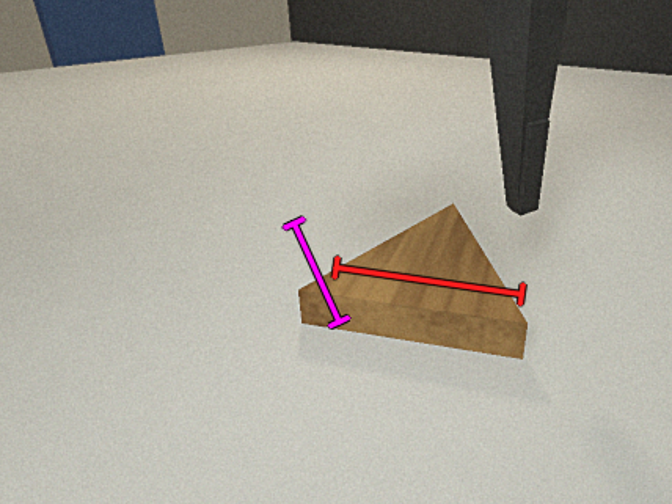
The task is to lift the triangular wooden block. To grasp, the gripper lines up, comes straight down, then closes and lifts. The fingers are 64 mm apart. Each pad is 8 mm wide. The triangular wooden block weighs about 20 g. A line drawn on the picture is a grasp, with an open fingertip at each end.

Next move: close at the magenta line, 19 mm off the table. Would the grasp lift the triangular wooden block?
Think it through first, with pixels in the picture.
Open fingertips: [294, 223] and [339, 321]
Way in: clear.
Between the pads: nothing. They close 7 mm short of it.
Answer: No.
